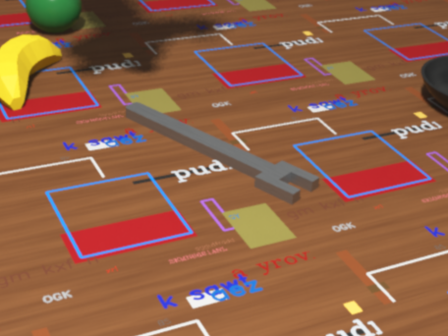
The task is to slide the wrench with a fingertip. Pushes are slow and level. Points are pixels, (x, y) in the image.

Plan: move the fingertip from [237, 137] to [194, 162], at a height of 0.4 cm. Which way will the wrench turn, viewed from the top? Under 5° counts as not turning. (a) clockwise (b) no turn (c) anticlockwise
c
